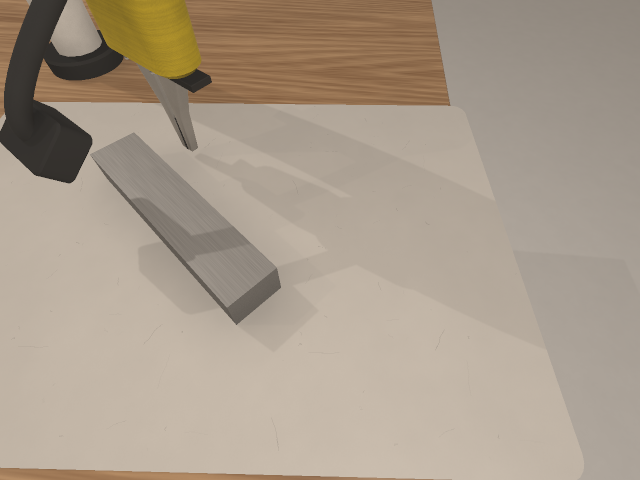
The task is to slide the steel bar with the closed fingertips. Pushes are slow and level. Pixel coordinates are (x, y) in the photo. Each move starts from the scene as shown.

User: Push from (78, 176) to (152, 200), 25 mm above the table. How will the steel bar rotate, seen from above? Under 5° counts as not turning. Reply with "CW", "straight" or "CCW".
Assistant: CW

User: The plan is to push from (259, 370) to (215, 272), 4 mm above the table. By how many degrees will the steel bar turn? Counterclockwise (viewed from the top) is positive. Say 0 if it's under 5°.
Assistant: 0

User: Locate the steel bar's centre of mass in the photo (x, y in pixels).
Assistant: (178, 216)

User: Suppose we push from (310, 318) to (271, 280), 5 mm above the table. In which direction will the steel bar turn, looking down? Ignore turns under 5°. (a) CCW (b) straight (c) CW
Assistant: b

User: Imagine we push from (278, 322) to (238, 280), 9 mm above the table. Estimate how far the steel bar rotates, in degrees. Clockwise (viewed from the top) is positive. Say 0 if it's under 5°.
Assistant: 0

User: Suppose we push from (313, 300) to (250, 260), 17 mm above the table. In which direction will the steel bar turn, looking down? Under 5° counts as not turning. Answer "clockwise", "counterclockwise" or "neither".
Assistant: neither

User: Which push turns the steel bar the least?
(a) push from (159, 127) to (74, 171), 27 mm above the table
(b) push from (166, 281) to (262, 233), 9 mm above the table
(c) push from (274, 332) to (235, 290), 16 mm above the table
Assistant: (c)

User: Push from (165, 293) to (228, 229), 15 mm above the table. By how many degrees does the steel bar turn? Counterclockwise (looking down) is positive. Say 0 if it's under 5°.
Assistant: 24

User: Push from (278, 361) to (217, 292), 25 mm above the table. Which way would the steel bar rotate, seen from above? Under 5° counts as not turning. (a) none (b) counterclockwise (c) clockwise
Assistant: a

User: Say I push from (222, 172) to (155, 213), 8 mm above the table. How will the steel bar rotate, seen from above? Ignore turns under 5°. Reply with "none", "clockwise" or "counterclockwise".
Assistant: counterclockwise

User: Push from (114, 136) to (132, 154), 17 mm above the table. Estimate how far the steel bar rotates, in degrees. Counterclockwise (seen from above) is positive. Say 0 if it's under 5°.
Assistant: 0

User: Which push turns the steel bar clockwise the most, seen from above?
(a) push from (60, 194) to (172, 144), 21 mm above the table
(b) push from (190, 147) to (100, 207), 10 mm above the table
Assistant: (a)
